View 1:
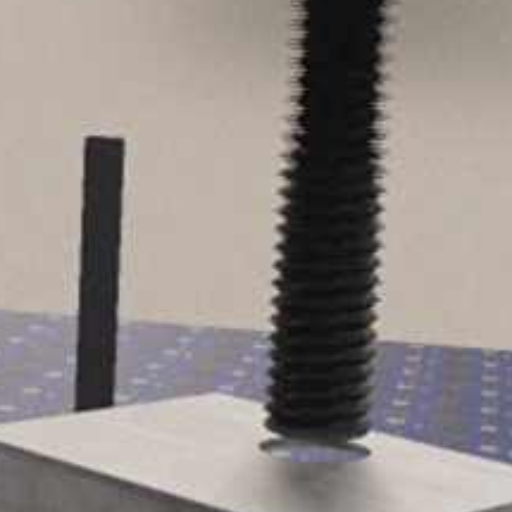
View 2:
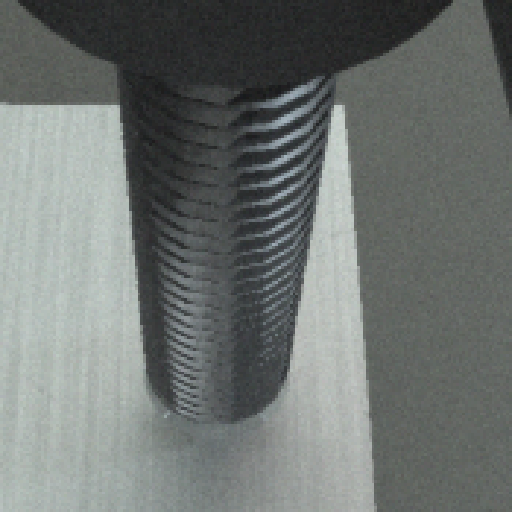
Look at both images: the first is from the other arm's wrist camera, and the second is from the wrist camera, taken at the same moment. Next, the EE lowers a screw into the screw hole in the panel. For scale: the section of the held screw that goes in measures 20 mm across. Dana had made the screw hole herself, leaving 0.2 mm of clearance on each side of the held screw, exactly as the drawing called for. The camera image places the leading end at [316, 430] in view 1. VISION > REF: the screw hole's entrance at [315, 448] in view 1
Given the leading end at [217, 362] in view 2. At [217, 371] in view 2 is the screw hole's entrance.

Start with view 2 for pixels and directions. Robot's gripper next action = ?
It's lined up and straight, so guide it straight in.
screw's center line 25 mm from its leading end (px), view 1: [325, 291]
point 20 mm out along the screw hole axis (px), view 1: [322, 339]
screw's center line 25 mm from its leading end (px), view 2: [220, 285]
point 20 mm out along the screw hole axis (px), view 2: [219, 314]
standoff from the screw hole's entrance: 3.5 mm
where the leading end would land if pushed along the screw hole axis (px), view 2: [217, 371]
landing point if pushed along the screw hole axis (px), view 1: [315, 448]
